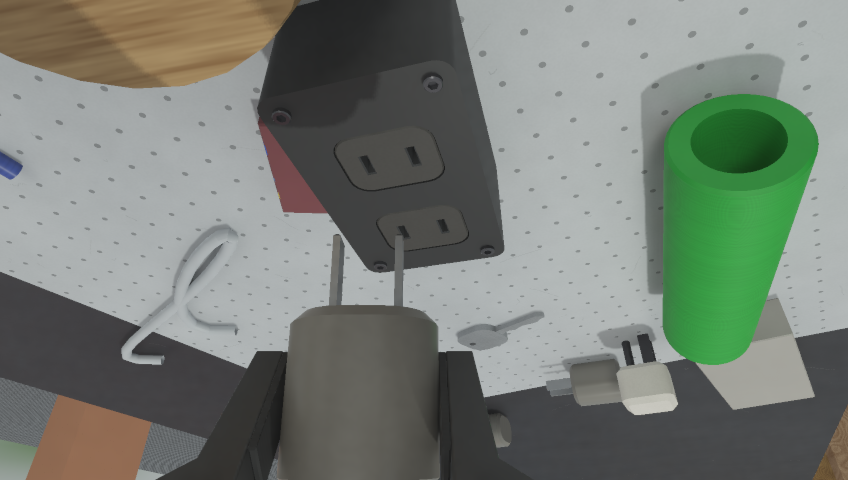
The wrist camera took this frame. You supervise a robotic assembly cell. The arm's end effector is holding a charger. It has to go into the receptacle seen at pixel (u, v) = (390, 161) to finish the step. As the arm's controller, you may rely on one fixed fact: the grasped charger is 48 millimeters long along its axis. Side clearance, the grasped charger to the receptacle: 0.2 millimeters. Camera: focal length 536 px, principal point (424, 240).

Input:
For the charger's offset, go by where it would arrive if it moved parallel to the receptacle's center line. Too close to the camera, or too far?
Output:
Too close.
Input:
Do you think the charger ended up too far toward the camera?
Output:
Yes
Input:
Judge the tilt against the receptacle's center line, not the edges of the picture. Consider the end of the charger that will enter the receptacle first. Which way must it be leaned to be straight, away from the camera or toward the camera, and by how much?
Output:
Away from the camera, 13°
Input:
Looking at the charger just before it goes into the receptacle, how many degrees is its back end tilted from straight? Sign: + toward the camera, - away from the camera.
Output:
-13°
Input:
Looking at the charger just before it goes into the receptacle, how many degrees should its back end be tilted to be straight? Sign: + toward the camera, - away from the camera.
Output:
+13°
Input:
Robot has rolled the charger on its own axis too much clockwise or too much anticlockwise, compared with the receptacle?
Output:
clockwise
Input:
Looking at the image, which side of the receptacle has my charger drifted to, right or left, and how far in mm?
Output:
Left, 3.8 mm
